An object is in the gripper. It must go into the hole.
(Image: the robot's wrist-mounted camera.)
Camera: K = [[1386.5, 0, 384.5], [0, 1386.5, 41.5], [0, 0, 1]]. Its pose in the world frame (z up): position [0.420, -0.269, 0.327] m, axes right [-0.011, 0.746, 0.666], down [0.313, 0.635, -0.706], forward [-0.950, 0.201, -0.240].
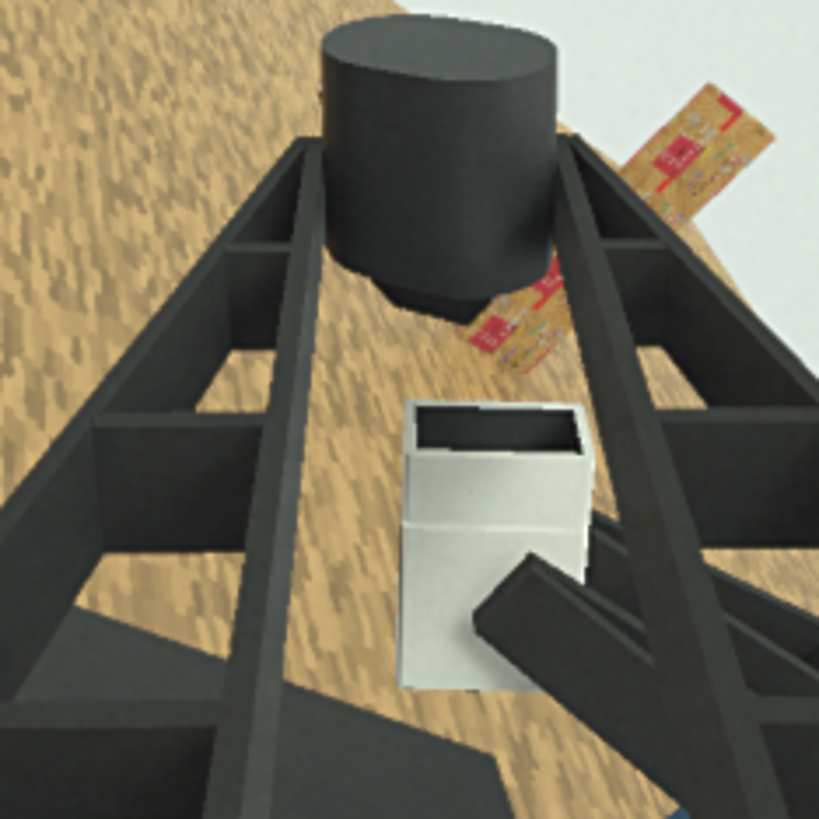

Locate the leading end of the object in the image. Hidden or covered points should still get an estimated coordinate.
[438, 309]

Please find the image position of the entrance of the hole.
[497, 429]

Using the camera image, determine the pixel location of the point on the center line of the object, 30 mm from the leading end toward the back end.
[438, 80]

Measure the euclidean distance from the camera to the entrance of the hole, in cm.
17.4 cm

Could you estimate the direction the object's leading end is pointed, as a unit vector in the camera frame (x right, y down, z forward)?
[0.01, 0.95, 0.32]

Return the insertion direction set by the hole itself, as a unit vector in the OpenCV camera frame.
[-0.03, 0.95, 0.31]

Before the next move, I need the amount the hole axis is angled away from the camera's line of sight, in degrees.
56°

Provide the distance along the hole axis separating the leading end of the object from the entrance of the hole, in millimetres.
11.4 mm

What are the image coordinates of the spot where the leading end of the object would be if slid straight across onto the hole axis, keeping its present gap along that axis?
[502, 345]

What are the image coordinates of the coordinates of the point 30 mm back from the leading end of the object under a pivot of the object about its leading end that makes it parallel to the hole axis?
[448, 80]

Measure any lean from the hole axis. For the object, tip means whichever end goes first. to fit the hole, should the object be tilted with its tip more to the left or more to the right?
left

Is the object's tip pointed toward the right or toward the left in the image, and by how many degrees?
Toward the right, 2°

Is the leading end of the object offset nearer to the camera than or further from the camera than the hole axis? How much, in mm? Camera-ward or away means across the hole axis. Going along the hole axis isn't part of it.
Further, 7.5 mm

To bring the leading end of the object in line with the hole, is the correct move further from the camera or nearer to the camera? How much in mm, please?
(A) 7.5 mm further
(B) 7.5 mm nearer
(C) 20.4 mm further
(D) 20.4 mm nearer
B

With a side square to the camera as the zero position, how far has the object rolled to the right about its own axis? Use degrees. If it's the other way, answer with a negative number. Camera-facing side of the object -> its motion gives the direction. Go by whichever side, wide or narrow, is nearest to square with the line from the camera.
-28

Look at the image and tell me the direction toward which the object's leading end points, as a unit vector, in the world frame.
[0.00, 0.68, -0.74]

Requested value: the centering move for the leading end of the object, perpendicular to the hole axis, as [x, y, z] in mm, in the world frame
[8.1, 5.7, 4.8]

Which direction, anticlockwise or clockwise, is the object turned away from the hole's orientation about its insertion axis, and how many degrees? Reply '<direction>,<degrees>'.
clockwise,29

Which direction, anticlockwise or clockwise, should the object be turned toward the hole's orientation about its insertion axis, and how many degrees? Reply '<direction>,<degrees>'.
anticlockwise,29

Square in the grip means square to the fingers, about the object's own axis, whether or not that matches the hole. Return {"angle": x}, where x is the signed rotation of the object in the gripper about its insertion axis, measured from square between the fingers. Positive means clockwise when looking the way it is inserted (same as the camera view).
{"angle": 29}

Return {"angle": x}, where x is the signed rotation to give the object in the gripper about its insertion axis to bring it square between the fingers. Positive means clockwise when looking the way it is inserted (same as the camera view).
{"angle": -29}

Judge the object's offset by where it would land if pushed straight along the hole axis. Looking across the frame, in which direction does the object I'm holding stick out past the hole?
To the left.

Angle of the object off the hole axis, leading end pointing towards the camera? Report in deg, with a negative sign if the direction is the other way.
0
